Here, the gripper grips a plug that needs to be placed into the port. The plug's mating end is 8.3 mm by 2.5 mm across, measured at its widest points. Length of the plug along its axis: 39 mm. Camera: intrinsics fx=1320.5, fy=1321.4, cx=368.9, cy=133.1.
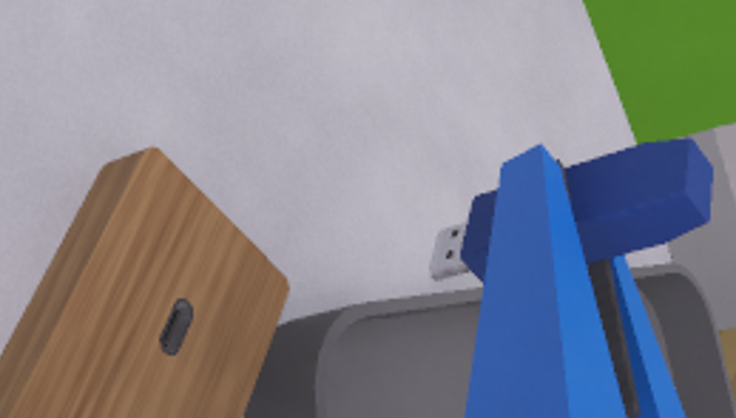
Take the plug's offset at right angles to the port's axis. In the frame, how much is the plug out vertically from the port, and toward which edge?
0.7 mm, toward the top edge
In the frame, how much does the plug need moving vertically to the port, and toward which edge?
0.7 mm, toward the bottom edge
